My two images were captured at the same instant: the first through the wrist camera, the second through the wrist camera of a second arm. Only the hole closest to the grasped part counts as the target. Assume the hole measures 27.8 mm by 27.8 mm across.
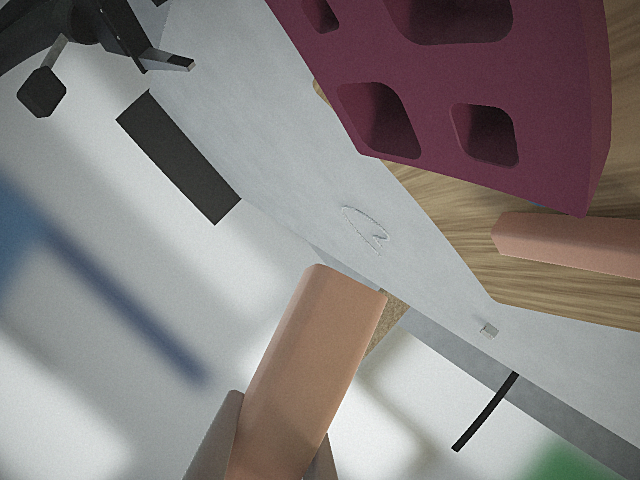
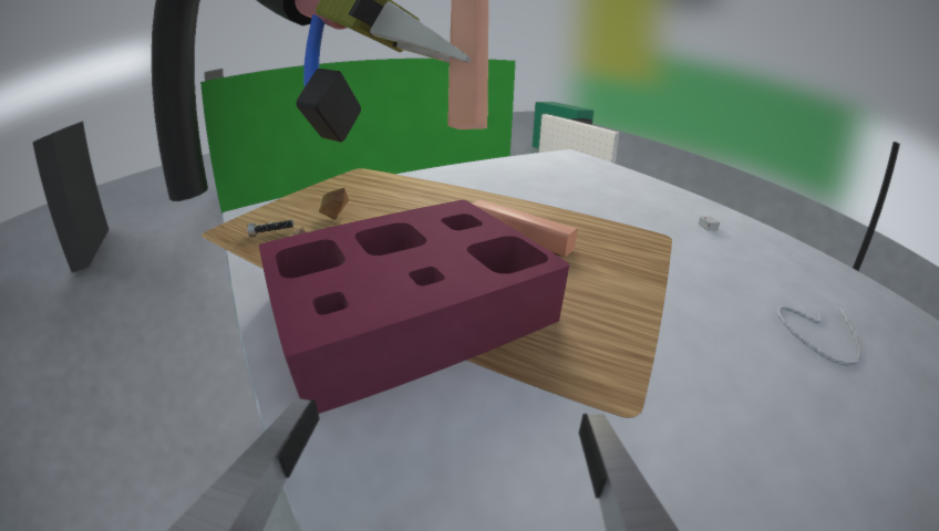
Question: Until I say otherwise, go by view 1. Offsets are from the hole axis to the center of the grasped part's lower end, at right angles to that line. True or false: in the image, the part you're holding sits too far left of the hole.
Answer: True
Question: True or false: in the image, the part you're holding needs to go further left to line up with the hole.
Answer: False
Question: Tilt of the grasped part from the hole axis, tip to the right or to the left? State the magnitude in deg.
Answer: Left, 18 deg
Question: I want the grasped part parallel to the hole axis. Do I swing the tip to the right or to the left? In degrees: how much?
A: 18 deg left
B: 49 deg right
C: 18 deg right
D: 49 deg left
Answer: C
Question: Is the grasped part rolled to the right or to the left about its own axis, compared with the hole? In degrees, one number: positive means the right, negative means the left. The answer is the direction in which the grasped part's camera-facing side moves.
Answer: -35
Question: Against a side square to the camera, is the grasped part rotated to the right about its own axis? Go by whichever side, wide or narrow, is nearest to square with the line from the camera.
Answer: Yes
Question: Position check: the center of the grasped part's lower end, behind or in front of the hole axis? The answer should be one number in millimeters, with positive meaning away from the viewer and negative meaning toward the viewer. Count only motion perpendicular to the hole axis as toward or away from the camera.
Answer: 3.6
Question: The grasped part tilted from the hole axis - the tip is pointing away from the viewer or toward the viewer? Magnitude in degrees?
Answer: Away, 4 deg
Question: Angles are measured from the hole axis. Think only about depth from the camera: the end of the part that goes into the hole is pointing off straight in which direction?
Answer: Away from the camera
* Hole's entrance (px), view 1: (483, 135)
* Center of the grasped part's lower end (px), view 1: (344, 283)
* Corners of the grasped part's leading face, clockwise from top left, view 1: (302, 270), (319, 261), (393, 299), (362, 300)
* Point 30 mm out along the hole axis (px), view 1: (445, 183)
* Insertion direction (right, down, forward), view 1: [0.68, -0.71, 0.17]
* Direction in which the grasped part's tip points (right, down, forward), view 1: [0.42, -0.87, 0.27]
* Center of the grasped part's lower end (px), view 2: (467, 126)
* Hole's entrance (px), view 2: (461, 221)
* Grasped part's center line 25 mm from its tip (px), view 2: (468, 94)
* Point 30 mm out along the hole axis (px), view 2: (462, 186)
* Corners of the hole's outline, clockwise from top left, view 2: (438, 218), (467, 212), (485, 224), (455, 231)
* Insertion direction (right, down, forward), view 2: [-0.03, 0.87, 0.50]
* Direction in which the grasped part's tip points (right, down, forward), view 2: [-0.02, 0.98, 0.19]
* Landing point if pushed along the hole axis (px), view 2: (465, 223)
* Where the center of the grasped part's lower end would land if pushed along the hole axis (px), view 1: (474, 135)
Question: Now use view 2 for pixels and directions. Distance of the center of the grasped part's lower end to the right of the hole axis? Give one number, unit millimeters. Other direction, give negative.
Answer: 3.0
